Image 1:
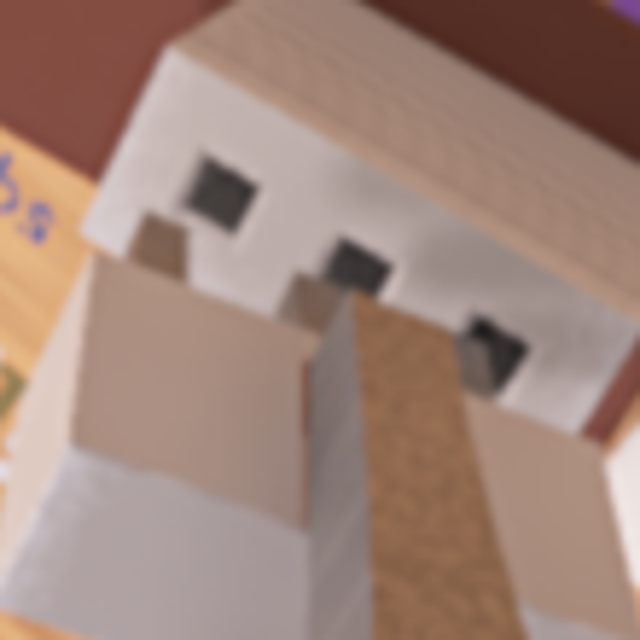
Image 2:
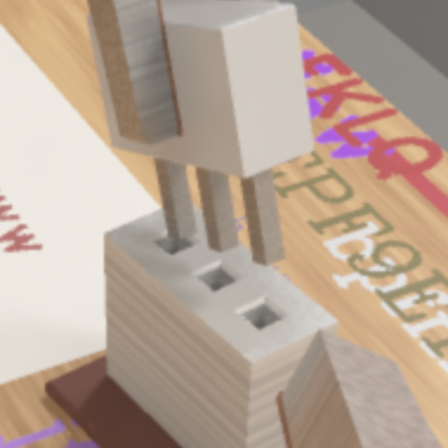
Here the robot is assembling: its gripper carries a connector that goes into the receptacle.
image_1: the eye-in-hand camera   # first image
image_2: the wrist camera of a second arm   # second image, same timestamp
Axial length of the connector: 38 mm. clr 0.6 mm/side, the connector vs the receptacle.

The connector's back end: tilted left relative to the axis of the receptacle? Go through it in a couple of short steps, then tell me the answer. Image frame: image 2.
Leading end at [224, 247]
30 mm back along its center line: [193, 61]
If it were straight, that would be at [231, 81]
The difference has a component of 39.7 px left
At about 6.68 px/mm, that's 39.7 / 6.68 = 5.9 mm
Its back end leans asin(5.9 / 30) = 11° that way, so its leading end points right
=> yes
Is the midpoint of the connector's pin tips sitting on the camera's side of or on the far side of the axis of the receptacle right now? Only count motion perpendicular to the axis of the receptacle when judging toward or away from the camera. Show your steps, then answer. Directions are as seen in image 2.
Image 2: leading end at [224, 247], receptacle at [216, 275]
Image 1: leading end at [308, 297], receptacle at [352, 278]
Let g be the gap along the axis, d the offset away from image 2's camera, and s the offset to the right in image 2
s ≈ 1.0 mm
In image 2 it looks 4.6 mm out along the axis: 0.79 g + 0.61 d = 4.6
In image 1 it looks -1.7 mm across the axis (right is positive): 0.87 d - 0.49 s = -1.7
Solving: g = 6.9 mm, d = -1.4 mm
=> camera's side
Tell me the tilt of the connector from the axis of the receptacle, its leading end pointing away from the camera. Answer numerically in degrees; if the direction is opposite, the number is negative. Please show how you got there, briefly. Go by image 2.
If it were straight, the connector would be seen about 53° from end-on
It's seen about 71° from end-on
Its back end leans 71 - 53 = 18° away from the camera, so its leading end points towards the camera
=> -18
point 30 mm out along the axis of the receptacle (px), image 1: [226, 435]
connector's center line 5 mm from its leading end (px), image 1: [310, 333]
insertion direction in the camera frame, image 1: [0.32, -0.31, 0.90]
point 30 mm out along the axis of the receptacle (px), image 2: [223, 116]
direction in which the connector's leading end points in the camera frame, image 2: [0.20, 0.86, 0.48]
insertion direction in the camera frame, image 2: [0.02, 0.68, 0.74]
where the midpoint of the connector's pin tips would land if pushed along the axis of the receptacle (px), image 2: [222, 280]
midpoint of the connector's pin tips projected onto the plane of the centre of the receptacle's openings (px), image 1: [334, 266]
